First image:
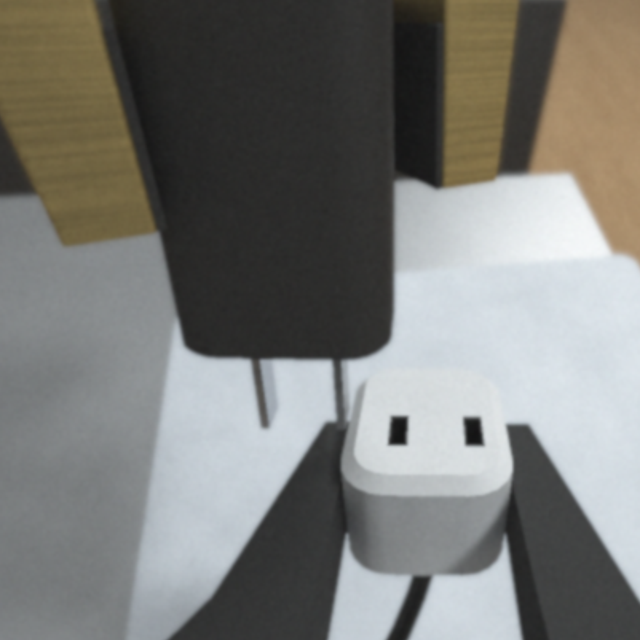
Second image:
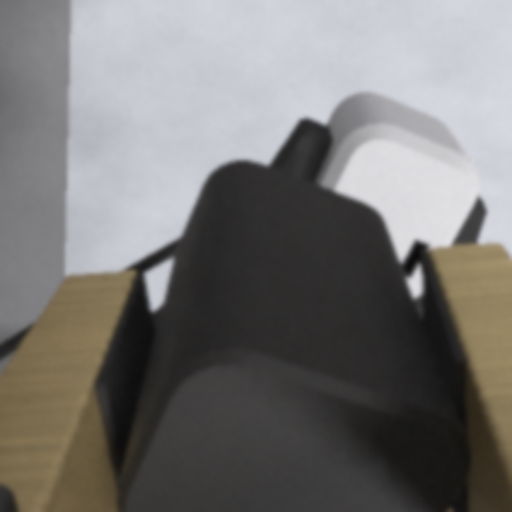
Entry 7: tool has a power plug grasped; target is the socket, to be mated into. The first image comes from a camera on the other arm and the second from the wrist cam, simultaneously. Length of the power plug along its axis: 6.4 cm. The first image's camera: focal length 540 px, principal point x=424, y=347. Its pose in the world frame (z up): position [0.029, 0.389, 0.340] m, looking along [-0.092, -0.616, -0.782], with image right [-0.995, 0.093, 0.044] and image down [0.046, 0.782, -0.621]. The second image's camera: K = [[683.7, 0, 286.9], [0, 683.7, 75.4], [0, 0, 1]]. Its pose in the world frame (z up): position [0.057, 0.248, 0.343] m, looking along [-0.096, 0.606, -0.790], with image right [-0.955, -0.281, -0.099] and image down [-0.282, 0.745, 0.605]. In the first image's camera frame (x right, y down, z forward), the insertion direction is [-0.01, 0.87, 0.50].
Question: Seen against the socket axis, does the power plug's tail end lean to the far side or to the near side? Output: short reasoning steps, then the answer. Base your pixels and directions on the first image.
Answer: If it were straight, the power plug would be seen about 53° from end-on
It's seen about 55° from end-on
Its tail end leans 55 - 53 = 2° to the far side, so its tip points to the near side
Final answer: far side

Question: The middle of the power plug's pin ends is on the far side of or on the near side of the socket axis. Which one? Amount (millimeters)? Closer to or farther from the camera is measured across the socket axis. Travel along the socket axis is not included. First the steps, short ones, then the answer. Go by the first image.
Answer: The first image: tip at x=306, y=419, socket at x=435, y=430
The second image: tip at x=278, y=195, socket at x=383, y=246
Let g be the gap along the axis, d the offset away from the first image's camera, and s the offset to the right in the first image
s ≈ -21.9 mm
In the first image it looks 1.3 mm out along the axis: 0.78 g + 0.62 d + 0.09 s = 1.3
In the second image it looks -13.3 mm out along the axis: 0.53 g - 0.72 d + 0.45 s = -13.3
Solving: g = 0.2 mm, d = 5.0 mm
Final answer: 5.0 mm to the far side

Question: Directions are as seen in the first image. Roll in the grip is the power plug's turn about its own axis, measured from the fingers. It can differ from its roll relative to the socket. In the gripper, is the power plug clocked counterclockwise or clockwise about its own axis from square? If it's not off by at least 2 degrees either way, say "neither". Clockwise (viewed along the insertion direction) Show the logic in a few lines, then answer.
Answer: Across its tip, its midline runs from x=265, y=419 to x=348, y=420
Square in the fingers, that would run from x=265, y=431 to x=345, y=409
So it's rolled about 28° clockwise
Final answer: clockwise

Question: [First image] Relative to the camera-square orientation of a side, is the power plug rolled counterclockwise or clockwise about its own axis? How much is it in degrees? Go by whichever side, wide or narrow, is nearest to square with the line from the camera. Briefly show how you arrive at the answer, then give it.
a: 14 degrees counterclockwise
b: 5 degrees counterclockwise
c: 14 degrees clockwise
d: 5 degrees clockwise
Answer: Across its tip, its midline runs from x=265, y=419 to x=348, y=420
Square to the camera, that would run from x=264, y=425 to x=348, y=414
So it's rolled about 14° clockwise
Final answer: c

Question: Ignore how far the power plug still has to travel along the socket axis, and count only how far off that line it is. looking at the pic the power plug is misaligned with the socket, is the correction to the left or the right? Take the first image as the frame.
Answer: to the right

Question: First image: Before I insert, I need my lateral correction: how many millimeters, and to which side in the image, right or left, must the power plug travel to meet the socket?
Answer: 21.9 mm, right

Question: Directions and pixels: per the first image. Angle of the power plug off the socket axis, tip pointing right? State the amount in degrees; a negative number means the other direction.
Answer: -1

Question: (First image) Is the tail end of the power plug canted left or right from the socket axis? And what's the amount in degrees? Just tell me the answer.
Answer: 1 degree right

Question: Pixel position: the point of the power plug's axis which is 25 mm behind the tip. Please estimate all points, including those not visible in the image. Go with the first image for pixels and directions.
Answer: x=293, y=285

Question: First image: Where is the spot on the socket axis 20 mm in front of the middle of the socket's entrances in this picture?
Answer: x=438, y=326

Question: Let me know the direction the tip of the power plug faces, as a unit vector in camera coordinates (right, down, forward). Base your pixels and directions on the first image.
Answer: [-0.02, 0.88, 0.47]

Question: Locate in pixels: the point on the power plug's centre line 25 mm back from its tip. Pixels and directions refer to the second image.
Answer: x=282, y=269

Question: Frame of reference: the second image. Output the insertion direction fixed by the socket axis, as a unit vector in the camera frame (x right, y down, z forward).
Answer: [-0.01, -0.29, 0.96]

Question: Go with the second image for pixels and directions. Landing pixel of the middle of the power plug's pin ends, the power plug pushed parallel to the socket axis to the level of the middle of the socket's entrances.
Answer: x=278, y=194

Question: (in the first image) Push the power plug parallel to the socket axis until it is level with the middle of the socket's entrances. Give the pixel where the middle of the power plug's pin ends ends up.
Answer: x=307, y=421
